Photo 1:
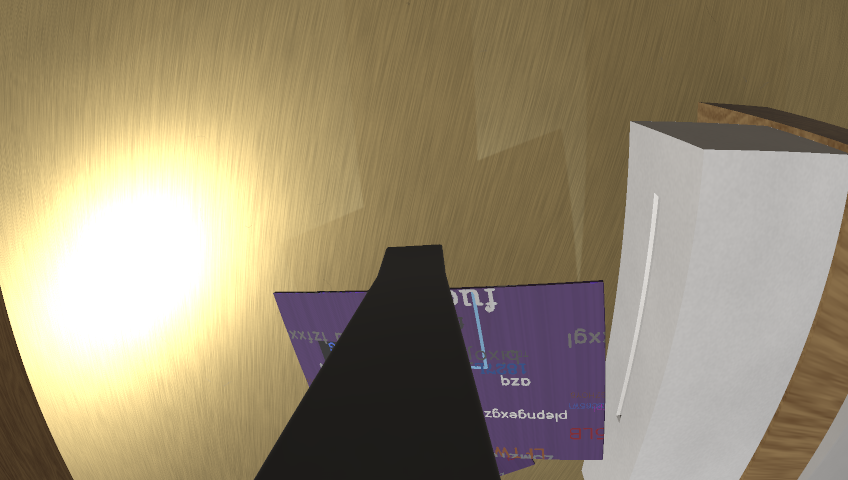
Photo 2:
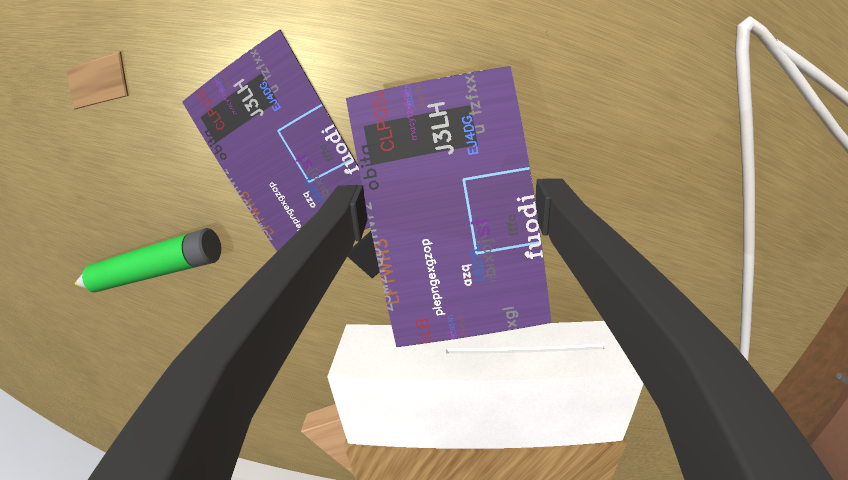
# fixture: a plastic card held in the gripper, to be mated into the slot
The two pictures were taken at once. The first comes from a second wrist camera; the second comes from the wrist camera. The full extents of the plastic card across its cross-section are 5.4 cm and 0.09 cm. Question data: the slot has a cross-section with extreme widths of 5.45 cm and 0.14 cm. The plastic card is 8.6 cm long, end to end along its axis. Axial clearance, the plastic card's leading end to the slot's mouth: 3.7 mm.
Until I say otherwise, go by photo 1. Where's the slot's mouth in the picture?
[639, 324]
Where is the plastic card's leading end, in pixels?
[605, 383]
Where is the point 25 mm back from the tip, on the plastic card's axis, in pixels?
[503, 384]
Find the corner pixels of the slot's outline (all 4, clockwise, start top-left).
[655, 201], [658, 204], [619, 416], [618, 412]
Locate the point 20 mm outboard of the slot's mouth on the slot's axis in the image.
[547, 334]
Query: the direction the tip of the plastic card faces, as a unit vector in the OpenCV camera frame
[0.92, -0.07, -0.39]
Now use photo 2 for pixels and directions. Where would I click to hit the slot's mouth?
[527, 349]
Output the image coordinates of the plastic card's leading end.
[473, 336]
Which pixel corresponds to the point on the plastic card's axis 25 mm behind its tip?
[461, 265]
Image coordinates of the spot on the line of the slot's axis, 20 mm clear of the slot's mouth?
[531, 302]
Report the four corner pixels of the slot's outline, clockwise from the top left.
[450, 349], [601, 344], [602, 347], [450, 352]
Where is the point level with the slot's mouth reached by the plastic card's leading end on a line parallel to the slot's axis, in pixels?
[473, 344]
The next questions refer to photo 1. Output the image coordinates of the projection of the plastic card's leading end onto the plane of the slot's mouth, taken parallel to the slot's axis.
[620, 381]
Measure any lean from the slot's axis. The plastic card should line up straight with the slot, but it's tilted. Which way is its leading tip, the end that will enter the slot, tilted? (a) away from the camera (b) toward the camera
b
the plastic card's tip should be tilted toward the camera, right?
no
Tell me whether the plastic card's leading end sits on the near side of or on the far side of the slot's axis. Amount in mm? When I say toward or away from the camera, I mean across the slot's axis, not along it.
14.5 mm to the far side
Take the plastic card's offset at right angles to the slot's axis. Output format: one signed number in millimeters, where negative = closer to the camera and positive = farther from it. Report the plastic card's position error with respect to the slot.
14.5
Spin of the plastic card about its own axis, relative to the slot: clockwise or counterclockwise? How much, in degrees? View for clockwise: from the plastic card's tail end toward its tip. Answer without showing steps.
2.7° counterclockwise
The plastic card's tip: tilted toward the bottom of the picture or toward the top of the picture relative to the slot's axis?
down
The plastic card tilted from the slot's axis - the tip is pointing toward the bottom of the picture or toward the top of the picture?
down
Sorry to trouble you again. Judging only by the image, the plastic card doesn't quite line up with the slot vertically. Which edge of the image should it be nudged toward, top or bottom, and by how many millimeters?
Top, 12.0 mm
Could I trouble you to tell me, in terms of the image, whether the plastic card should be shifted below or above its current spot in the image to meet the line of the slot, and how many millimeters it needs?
Above, 12.0 mm
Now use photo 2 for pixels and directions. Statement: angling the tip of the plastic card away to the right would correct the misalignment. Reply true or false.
false
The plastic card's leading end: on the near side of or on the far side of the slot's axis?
far side
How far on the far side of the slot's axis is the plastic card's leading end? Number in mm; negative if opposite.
2.0
